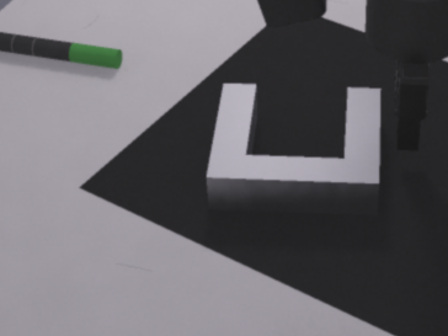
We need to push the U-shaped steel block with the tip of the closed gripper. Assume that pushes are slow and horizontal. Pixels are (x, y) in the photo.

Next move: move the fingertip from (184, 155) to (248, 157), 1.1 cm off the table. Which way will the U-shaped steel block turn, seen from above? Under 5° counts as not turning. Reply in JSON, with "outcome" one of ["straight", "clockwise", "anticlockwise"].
{"outcome": "straight"}
